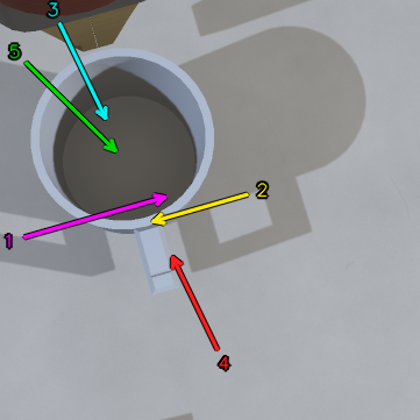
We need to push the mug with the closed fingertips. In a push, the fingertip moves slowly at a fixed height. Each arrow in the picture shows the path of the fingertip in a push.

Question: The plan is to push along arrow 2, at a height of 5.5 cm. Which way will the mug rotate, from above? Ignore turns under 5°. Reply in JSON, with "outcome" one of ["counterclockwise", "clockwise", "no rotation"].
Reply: {"outcome": "clockwise"}

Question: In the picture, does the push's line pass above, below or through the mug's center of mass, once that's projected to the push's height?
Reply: Below it

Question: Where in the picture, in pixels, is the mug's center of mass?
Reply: (130, 165)

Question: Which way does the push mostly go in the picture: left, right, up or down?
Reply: left

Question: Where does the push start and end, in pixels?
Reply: From (247, 194) to (153, 221)
